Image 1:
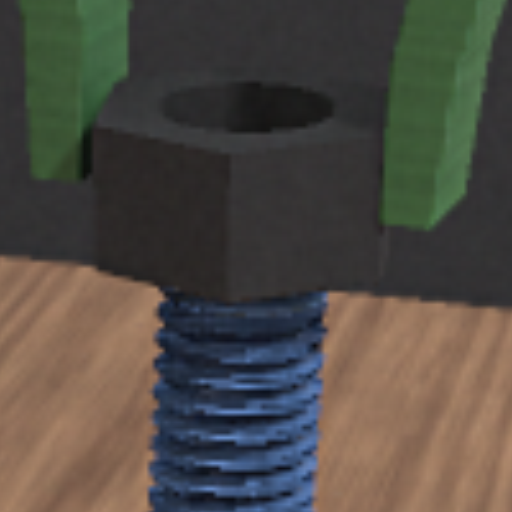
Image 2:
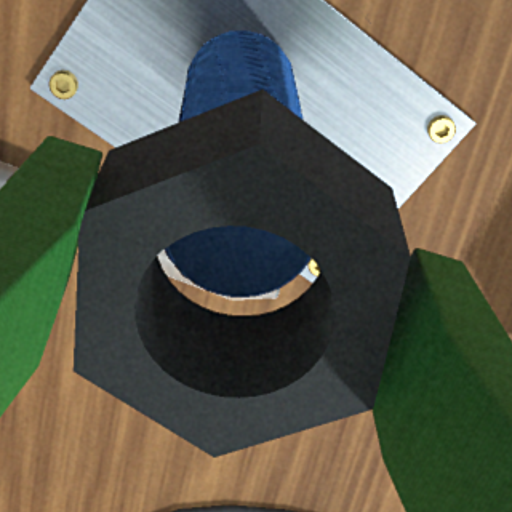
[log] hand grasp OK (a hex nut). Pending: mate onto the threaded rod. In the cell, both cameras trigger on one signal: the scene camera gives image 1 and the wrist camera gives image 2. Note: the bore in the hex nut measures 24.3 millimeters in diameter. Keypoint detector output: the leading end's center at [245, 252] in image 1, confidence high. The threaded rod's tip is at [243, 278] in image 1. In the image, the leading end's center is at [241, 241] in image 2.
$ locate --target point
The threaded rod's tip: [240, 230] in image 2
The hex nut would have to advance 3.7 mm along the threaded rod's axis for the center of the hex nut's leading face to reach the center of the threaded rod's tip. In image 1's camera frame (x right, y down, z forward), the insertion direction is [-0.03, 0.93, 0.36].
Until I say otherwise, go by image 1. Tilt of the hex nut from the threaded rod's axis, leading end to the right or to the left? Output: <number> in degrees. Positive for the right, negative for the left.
2
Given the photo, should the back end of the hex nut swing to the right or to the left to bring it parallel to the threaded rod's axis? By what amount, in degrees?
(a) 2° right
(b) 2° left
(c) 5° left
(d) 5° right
a
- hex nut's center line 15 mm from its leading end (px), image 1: [246, 145]
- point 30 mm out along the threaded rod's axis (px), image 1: [255, 63]
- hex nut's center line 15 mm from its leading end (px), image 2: [236, 294]
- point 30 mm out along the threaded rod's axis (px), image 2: [241, 340]
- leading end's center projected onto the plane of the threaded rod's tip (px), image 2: [241, 230]
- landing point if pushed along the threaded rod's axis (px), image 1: [243, 278]
